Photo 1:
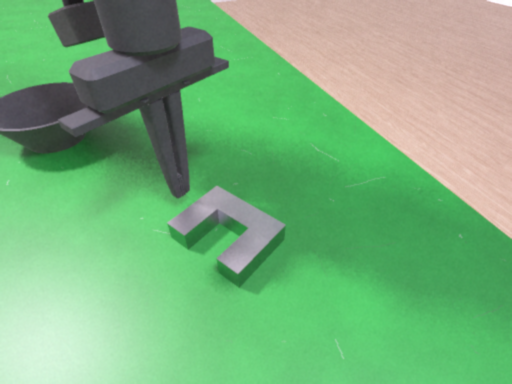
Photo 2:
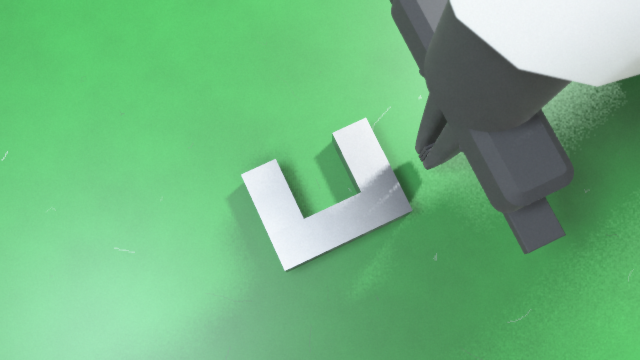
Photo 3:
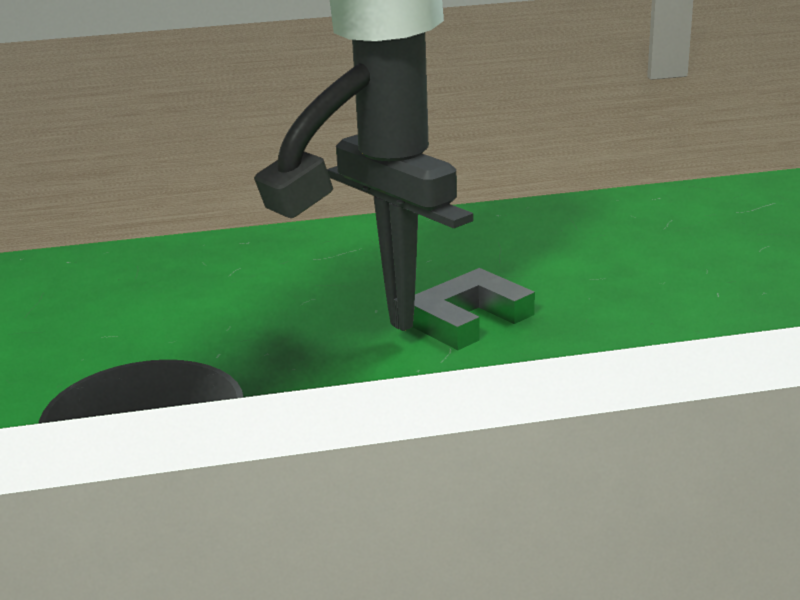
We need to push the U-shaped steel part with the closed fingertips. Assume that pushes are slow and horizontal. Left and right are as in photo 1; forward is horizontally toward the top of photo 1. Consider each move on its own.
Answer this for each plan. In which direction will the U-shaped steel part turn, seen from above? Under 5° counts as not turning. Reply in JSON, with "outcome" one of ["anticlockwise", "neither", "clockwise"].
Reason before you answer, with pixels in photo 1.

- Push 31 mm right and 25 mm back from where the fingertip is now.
Center of mass: [230, 228]
Path: [181, 193] to [213, 213]
The line of the push goes through the center of mass.
That leaves almost no lever to turn it.
Answer: {"outcome": "neither"}

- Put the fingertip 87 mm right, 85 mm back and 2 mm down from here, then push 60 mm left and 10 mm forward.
Center of mass: [230, 228]
Path: [286, 278] to [201, 267]
Looking along the push, its line passes 41 mm left of the center of mass.
Pushing on the left turns it clockwise.
Answer: {"outcome": "clockwise"}

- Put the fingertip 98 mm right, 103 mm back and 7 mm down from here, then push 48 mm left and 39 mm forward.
Center of mass: [230, 228]
Path: [305, 306] to [234, 257]
Looking along the push, its line passes 18 mm left of the center of mass.
Pushing on the left turns it clockwise.
Answer: {"outcome": "clockwise"}

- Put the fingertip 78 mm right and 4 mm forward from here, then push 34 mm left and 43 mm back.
Center of mass: [230, 228]
Path: [268, 190] to [227, 226]
The line of the push goes through the center of mass.
That leaves almost no lever to turn it.
Answer: {"outcome": "neither"}

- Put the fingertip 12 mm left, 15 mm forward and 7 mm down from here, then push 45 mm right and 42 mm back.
Center of mass: [230, 228]
Path: [172, 188] to [216, 221]
Looking along the push, its line passes 2 mm right of the center of mass.
That leaves almost no lever to turn it.
Answer: {"outcome": "neither"}

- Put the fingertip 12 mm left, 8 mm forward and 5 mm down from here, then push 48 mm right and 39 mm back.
Center of mass: [230, 228]
Path: [170, 191] to [219, 222]
Looking along the push, its line passes 1 mm right of the center of mass.
That leaves almost no lever to turn it.
Answer: {"outcome": "neither"}
